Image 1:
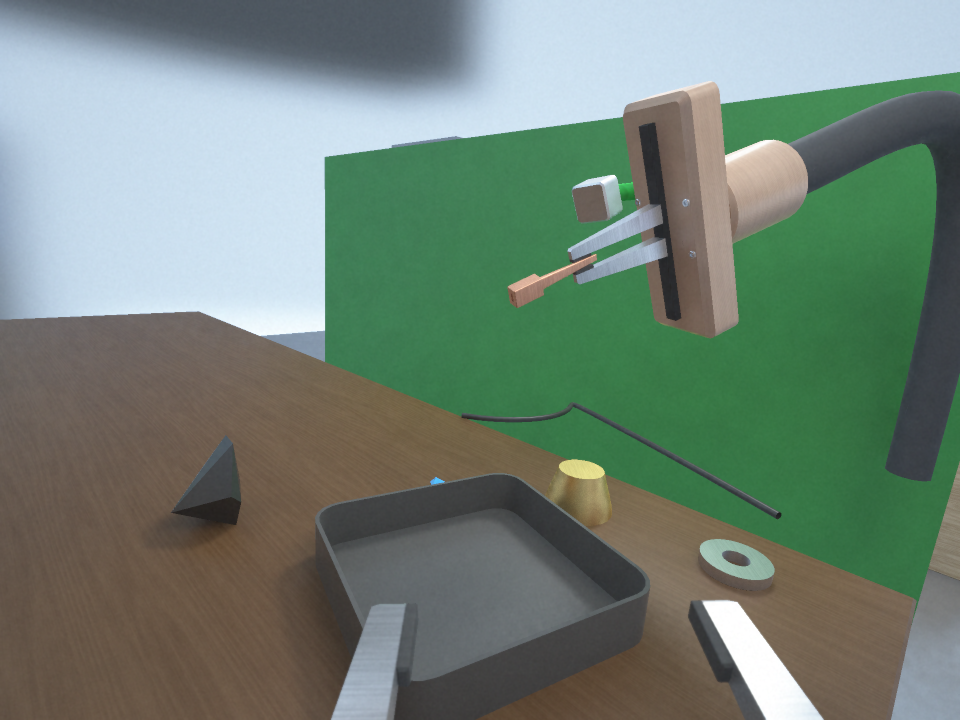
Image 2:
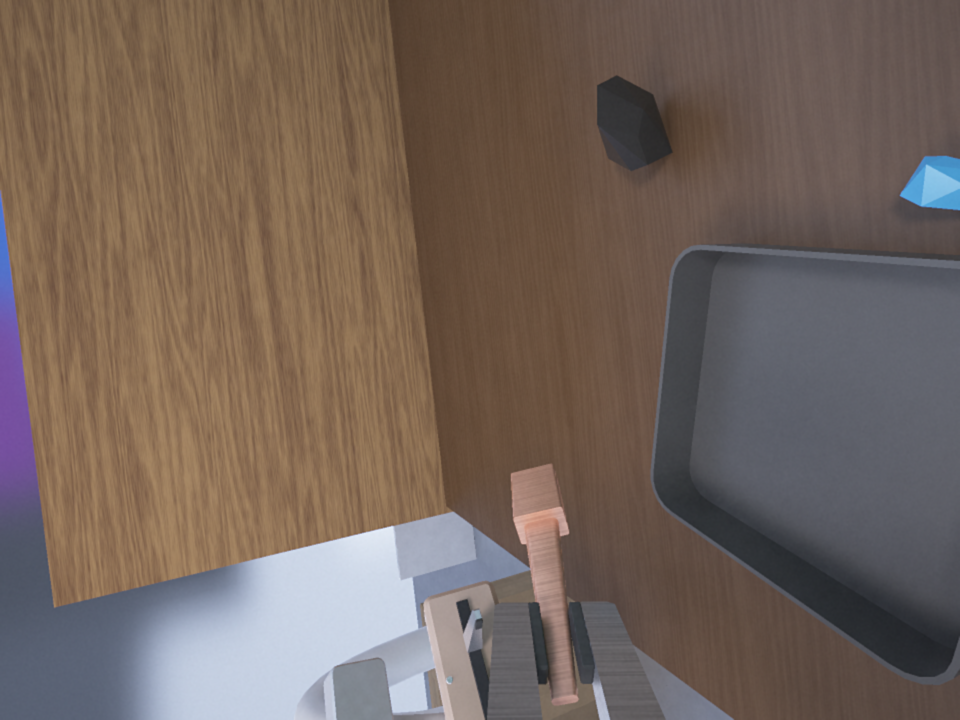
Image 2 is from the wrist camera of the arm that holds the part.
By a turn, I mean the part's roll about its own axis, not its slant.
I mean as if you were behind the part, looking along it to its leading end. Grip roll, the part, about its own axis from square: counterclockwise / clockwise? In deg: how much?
counterclockwise, 16°
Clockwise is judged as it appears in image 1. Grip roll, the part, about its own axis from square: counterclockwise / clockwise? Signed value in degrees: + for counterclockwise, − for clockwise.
-16
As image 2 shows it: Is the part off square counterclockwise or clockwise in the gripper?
counterclockwise
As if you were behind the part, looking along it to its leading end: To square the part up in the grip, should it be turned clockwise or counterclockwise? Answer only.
clockwise
